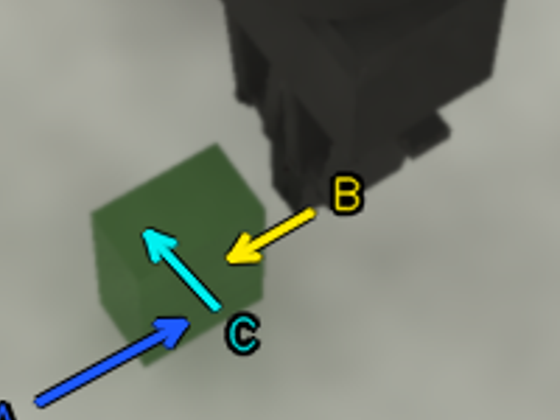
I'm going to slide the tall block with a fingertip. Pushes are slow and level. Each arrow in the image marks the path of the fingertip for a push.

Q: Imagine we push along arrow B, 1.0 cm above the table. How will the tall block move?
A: It slides along with almost no turn.
